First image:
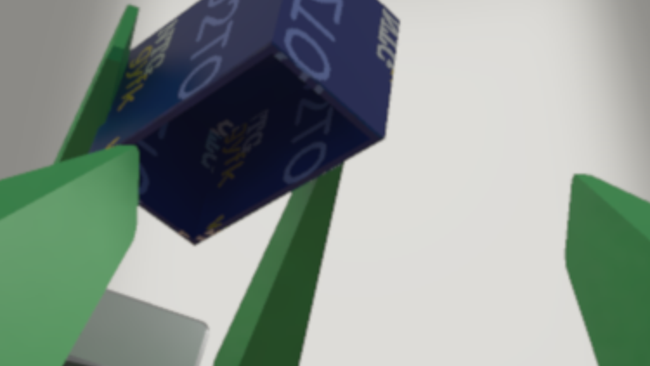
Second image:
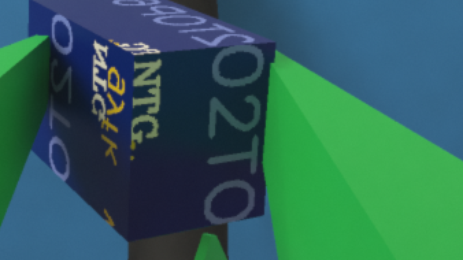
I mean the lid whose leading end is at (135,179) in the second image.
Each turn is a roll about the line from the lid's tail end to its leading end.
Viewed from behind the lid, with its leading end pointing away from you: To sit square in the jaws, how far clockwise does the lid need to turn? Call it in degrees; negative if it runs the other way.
30
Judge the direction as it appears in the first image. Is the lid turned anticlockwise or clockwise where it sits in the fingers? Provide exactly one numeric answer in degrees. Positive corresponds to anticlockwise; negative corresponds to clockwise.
-30
